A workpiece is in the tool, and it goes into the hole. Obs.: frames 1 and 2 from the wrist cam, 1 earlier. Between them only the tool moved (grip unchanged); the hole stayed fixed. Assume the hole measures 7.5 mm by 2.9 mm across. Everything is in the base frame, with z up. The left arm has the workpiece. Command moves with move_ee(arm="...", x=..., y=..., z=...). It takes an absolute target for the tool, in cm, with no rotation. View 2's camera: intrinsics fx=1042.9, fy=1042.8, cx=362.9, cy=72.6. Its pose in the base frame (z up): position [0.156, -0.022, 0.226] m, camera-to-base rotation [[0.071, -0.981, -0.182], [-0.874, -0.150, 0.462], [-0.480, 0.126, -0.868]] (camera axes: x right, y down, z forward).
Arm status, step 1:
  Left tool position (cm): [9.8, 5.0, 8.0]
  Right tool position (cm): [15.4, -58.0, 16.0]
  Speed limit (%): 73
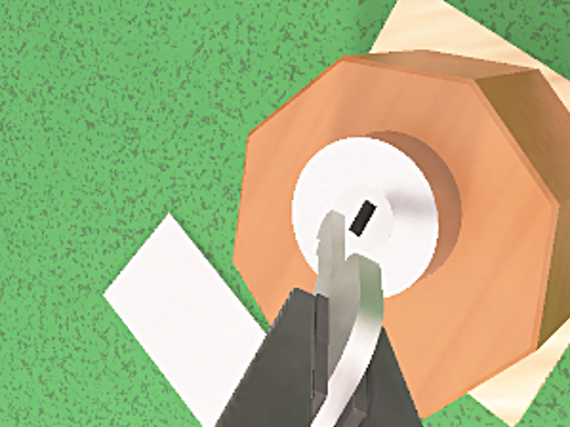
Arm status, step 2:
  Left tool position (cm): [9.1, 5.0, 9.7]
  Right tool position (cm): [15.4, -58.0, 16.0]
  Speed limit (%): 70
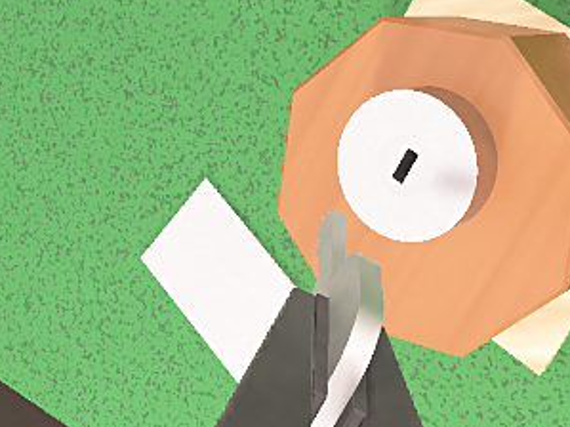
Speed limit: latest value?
70%
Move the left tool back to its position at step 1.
move_ee(arm="left", x=9.8, y=5.0, z=8.0)
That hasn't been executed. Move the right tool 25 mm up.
move_ee(arm="right", x=15.4, y=-58.0, z=18.5)
